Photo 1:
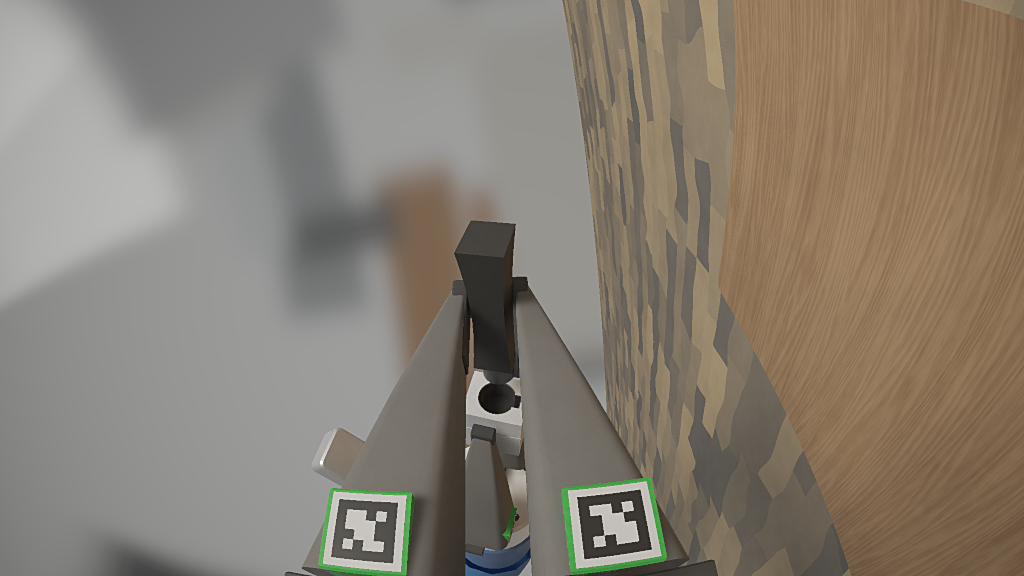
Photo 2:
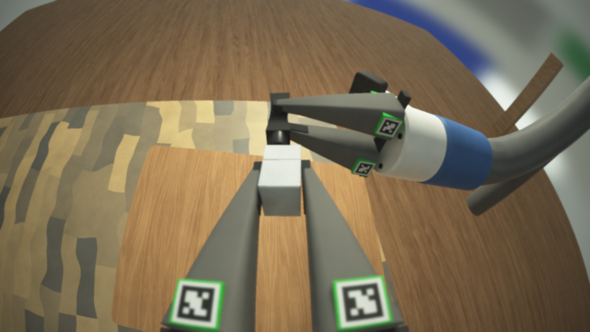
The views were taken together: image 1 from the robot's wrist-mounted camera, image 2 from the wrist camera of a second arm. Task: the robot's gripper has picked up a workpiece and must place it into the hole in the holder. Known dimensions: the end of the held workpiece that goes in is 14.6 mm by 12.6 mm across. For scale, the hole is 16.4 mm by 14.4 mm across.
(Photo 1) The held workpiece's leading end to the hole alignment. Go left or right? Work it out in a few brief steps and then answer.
Tip at (499,371), hole at (497,397)
Gap along the axis ≈ 11.5 mm
Pushed straight in, it lands at (499,387)
Its miss has a component of 2.8 px right
Scale that way ≈ 2.49 px/mm
Offset = 2.8 / 2.49 = 1.1 mm
So: Left

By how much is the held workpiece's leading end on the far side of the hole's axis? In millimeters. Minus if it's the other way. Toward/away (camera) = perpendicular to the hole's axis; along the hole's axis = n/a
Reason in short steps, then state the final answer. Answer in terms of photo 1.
Photo 1: tip at (499,371), hole at (497,397)
Photo 2: tip at (277,149), hole at (284,161)
Let g be the gap along the axis, d the offset away from photo 1's camera, and s the offset to the right in photo 1
s ≈ 1.1 mm
In photo 1 it looks 9.8 mm out along the axis: 0.49 g + 0.87 d - 0.01 s = 9.8
In photo 2 it looks 7.2 mm out along the axis: 0.66 g + 0.1 d - 0.75 s = 7.2
Solving: g = 11.4 mm, d = 4.8 mm
So: 4.8

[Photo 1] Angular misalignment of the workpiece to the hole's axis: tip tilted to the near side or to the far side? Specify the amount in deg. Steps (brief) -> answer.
If it were straight, the workpiece would be seen about 33° from end-on
It's seen about 37° from end-on
Its rear end leans 37 - 33 = 4° to the far side, so its tip points to the near side
So: 4° to the near side

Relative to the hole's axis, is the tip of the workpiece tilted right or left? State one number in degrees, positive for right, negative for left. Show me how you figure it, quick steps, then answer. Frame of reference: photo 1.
Tip at (499,371)
50 mm back along its center line: (489,271)
If it were straight, that would be at (499,278)
The difference has a component of 9.7 px left
At about 3.38 px/mm, that's 9.7 / 3.38 = 2.9 mm
Its rear end leans asin(2.9 / 50) = 3° that way, so its tip points right
So: 3

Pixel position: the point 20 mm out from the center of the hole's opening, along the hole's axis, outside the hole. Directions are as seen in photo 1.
(496,370)

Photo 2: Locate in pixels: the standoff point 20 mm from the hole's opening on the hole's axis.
(286,141)

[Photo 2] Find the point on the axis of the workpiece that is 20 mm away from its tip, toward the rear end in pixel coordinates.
(278,130)

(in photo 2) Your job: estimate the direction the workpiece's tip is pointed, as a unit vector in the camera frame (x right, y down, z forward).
[0.03, 0.72, -0.69]

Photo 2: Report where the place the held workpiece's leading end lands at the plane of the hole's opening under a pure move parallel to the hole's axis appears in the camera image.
(276,161)
